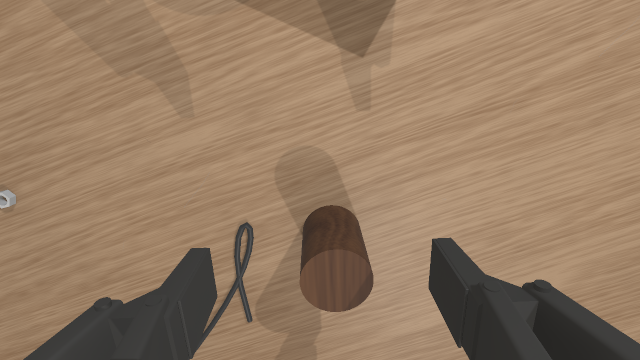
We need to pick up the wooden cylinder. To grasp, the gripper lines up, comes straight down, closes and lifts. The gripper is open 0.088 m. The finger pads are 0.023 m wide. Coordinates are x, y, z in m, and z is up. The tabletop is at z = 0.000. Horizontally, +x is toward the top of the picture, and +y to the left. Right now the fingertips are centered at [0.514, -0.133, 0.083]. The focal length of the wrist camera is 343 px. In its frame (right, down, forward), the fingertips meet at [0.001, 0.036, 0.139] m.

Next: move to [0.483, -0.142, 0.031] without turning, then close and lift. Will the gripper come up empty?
No.

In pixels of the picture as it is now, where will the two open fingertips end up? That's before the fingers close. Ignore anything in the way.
[260, 264] and [412, 258]

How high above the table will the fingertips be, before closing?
0.031 m
